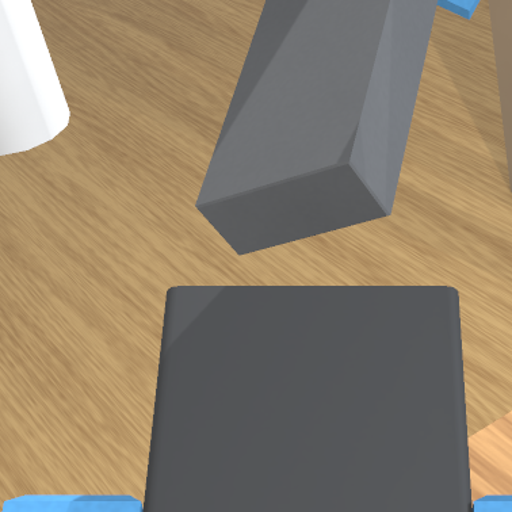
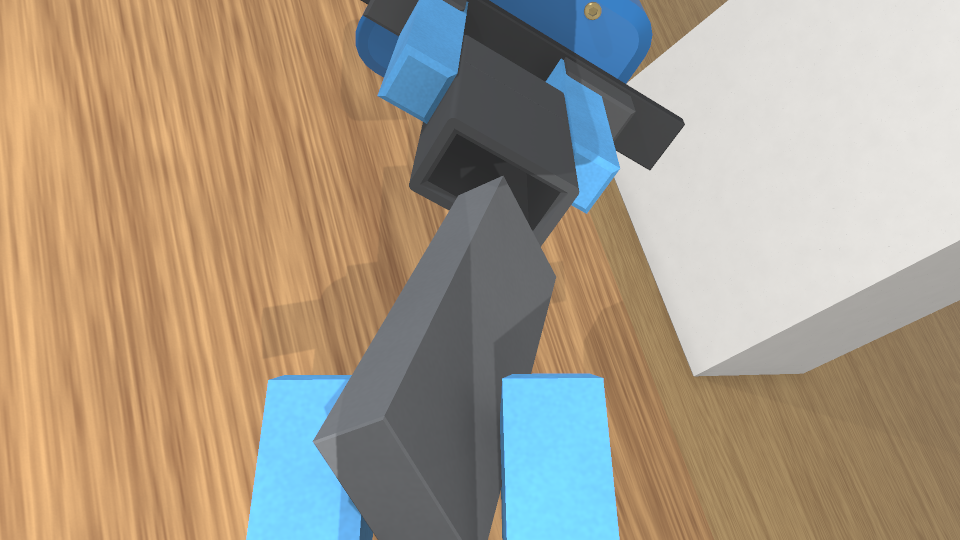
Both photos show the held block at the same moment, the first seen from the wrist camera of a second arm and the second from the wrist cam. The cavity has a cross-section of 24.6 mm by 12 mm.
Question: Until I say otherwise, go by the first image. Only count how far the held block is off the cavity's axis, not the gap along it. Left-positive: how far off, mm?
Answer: 3.1 mm

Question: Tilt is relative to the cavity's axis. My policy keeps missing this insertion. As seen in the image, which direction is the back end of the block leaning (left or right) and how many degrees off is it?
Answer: Right, 10.4 degrees

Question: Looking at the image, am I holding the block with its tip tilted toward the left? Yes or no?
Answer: Yes
